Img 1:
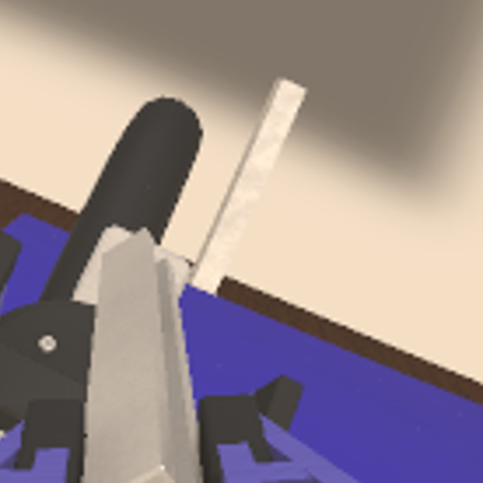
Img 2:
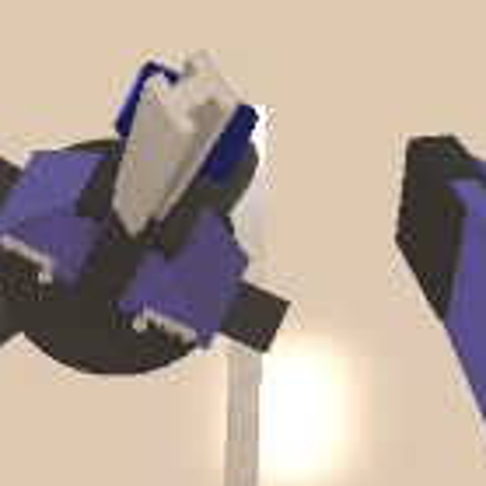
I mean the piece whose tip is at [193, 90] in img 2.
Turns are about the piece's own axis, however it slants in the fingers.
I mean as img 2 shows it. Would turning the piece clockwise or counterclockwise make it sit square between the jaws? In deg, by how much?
Counterclockwise, 32 degrees
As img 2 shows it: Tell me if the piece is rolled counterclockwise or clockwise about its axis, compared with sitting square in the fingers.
Clockwise
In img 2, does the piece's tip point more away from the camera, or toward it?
Toward
